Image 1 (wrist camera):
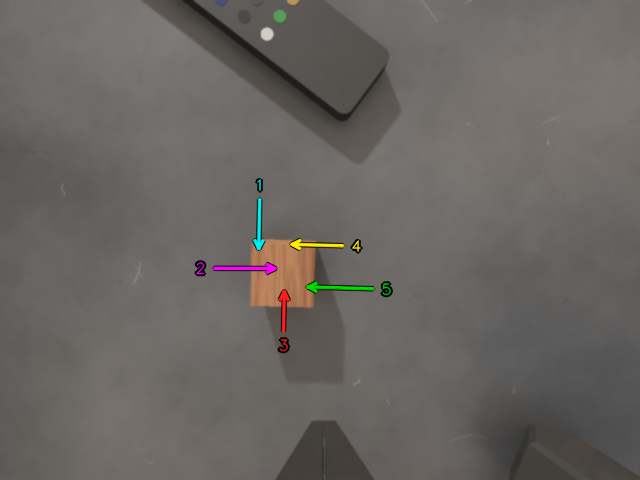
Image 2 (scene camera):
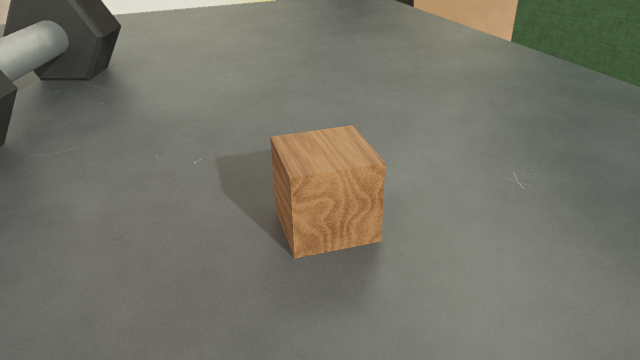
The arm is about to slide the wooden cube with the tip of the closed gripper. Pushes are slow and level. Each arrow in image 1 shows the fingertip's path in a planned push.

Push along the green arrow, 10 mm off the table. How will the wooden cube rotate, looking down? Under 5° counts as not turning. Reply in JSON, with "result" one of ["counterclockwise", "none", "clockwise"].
{"result": "clockwise"}
